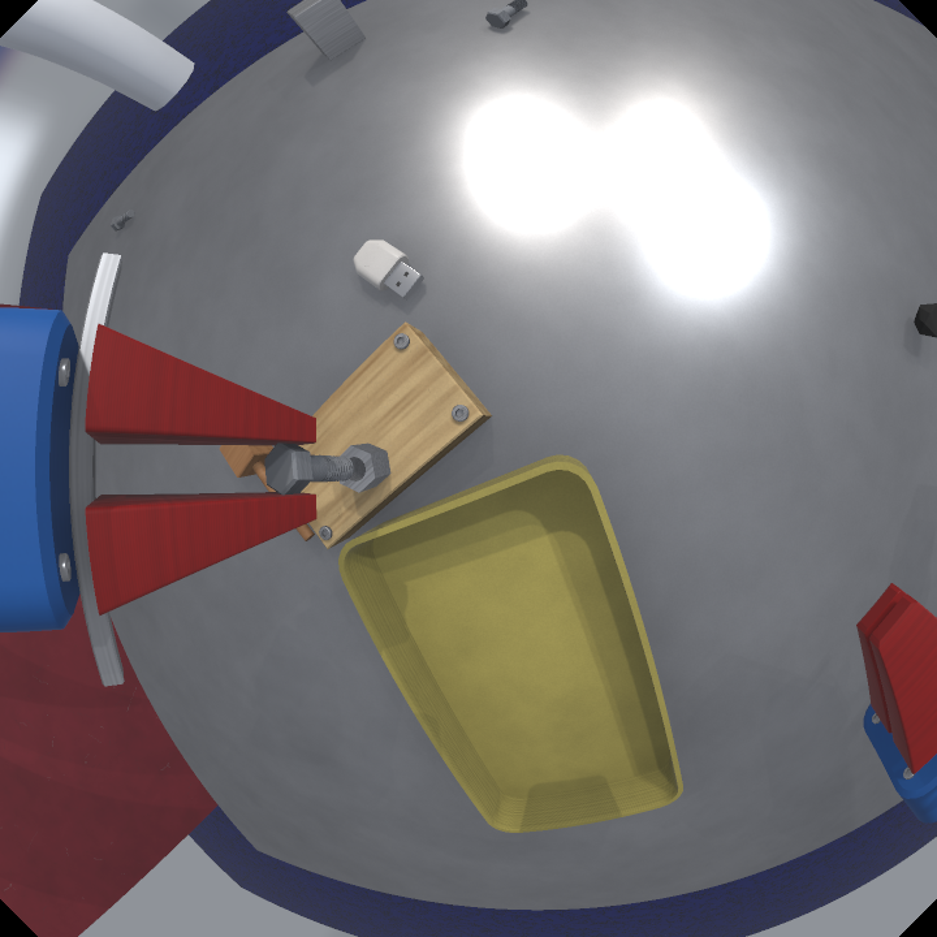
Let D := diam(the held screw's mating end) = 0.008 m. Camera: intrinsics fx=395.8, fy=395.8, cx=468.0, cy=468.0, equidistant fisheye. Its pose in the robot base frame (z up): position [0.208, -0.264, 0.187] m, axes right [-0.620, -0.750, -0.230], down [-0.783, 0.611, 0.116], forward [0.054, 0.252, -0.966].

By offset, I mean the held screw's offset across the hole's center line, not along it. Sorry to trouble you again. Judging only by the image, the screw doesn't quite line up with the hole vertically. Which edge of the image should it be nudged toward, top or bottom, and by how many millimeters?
Bottom, 1.0 mm
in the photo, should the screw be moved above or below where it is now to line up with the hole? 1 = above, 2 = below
2
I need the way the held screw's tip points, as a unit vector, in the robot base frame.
[-0.17, -0.03, -0.99]
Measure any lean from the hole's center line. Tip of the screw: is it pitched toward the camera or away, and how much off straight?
Toward, 6°
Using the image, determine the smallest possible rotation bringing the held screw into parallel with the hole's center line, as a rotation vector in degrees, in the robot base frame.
[2, -10, 0]
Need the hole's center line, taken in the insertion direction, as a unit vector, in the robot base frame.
[0.00, 0.00, -1.00]
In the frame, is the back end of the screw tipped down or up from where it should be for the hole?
up
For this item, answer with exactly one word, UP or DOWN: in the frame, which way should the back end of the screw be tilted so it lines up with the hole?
DOWN
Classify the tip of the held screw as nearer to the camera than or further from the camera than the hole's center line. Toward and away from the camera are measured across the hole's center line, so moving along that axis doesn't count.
Nearer
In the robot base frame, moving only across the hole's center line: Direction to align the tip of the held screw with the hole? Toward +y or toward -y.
+y
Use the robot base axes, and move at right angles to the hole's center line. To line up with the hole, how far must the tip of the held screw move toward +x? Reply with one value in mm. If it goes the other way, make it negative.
+0.7
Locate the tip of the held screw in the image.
(344, 468)
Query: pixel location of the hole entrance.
(354, 469)
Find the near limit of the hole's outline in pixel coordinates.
(365, 466)
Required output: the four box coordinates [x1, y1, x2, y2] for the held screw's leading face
[335, 456, 353, 480]
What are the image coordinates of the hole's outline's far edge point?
(344, 471)
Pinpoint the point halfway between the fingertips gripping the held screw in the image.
(304, 468)
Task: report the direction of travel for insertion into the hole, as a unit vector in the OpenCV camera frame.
[0.23, -0.12, 0.97]
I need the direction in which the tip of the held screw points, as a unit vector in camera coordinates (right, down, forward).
[0.35, 0.00, 0.94]
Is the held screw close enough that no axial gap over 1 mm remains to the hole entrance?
No
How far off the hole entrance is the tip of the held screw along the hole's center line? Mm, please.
12.5 mm
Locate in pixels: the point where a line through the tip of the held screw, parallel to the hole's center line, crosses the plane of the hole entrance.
(362, 464)
